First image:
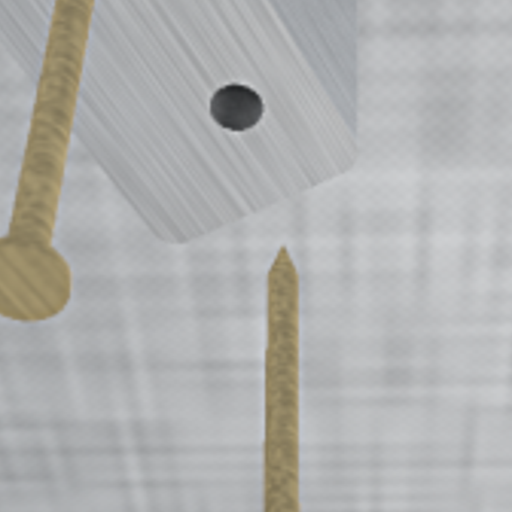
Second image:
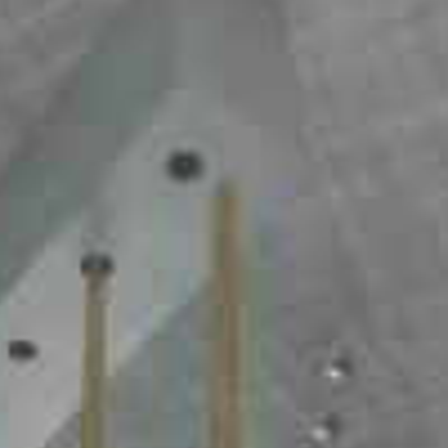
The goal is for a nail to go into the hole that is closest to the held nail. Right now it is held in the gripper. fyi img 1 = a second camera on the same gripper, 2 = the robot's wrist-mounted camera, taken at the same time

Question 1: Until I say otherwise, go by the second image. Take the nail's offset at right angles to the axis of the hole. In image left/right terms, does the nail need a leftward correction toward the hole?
Yes
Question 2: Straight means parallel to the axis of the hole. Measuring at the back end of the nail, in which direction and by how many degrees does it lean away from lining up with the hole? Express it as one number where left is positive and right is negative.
+3°
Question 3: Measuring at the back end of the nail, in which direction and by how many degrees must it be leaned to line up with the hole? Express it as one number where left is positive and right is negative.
-3°
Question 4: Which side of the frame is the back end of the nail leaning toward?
Left
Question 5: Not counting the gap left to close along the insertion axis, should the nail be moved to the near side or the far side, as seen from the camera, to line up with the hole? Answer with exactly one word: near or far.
far
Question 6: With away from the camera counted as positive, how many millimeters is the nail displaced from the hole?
-7.0 mm
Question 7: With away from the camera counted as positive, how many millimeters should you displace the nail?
7.0 mm
